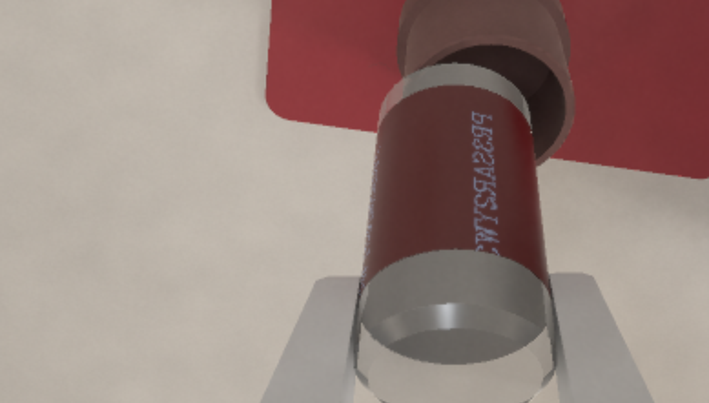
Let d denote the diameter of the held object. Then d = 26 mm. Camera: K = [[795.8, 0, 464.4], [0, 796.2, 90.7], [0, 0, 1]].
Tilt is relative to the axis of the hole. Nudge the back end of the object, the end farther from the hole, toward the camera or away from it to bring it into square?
Toward the camera
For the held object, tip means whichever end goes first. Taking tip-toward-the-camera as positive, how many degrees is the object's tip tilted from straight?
8 degrees
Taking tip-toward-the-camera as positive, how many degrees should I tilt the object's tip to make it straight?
-8 degrees
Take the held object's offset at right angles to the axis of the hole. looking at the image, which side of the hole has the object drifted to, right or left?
left
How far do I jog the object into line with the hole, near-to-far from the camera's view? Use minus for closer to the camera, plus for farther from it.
+0.9 mm
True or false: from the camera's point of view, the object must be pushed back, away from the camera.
True
